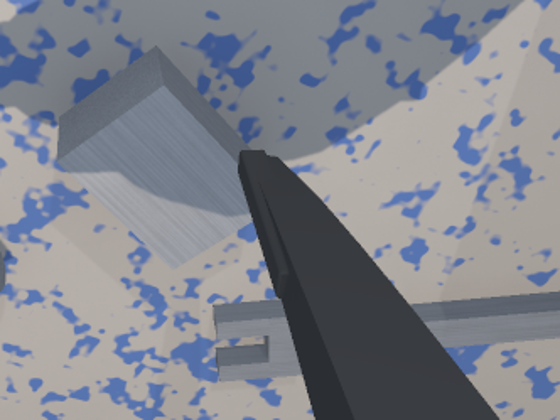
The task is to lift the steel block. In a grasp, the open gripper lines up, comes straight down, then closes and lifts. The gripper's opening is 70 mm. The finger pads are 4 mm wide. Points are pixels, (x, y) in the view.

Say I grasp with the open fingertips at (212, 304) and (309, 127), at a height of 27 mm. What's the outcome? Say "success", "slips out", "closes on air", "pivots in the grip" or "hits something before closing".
closes on air
